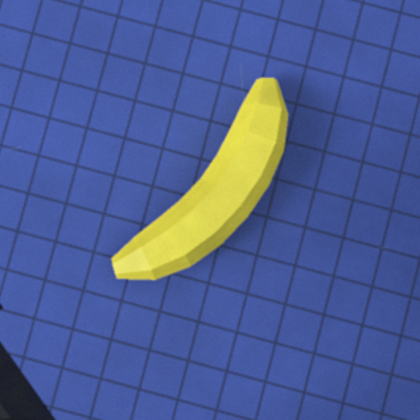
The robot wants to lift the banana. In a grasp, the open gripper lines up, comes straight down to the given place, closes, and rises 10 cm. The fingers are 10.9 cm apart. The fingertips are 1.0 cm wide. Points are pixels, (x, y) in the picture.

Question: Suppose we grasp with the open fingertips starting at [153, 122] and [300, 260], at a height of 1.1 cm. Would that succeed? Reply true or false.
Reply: true
